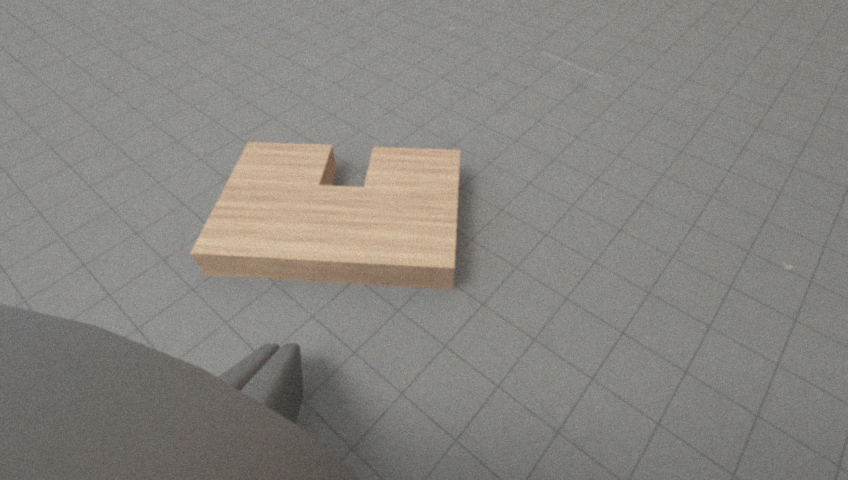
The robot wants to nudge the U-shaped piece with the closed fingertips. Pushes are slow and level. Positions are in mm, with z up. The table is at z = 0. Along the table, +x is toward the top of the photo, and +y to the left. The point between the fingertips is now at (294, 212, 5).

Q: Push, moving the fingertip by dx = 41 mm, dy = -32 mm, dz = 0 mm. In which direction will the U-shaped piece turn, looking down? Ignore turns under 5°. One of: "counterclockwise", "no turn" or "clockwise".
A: counterclockwise

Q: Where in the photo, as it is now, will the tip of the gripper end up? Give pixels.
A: (420, 235)
